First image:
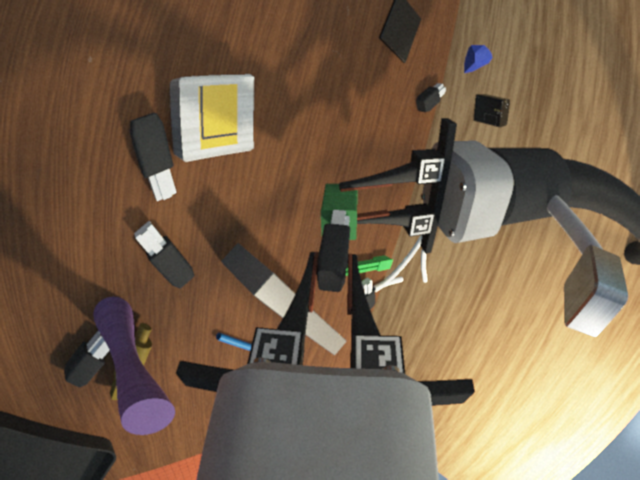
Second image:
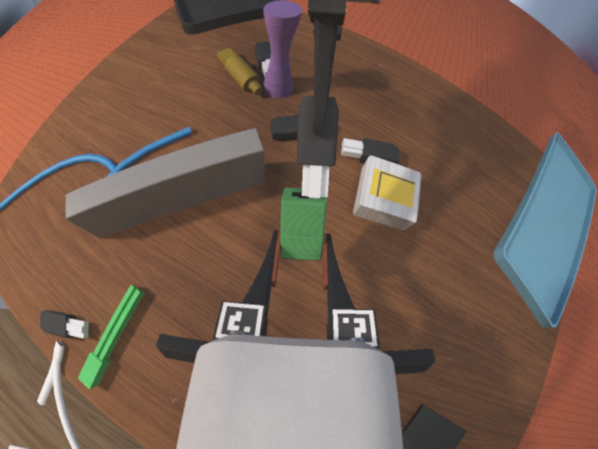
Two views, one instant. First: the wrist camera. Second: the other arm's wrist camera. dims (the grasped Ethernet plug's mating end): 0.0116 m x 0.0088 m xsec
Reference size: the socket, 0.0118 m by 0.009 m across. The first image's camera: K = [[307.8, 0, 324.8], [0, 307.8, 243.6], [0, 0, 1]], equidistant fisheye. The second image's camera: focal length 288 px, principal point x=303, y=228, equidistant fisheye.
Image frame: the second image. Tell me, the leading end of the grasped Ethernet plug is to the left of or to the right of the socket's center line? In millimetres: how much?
Right, 4.8 mm
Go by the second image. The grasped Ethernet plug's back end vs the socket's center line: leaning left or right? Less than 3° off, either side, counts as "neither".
neither
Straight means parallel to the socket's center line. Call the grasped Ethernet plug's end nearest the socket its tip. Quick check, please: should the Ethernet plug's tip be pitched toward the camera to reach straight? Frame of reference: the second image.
No
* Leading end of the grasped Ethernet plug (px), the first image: x=339, y=218
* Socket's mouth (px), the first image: x=338, y=225
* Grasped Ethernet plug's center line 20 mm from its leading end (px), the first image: x=335, y=243
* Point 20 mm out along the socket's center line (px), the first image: x=336, y=249
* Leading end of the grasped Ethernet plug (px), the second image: x=314, y=194
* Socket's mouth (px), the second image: x=304, y=194
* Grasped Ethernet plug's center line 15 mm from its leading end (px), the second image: x=316, y=163
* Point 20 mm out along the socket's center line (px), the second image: x=306, y=152
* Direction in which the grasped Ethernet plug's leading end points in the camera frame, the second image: [-0.04, 0.92, 0.39]
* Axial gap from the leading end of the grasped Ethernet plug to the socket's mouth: 0.3 mm
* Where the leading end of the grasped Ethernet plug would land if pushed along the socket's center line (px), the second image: x=314, y=195
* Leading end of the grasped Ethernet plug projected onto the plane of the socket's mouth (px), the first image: x=339, y=218
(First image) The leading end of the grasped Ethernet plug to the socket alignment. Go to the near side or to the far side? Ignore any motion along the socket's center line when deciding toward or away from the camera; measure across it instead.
Far side
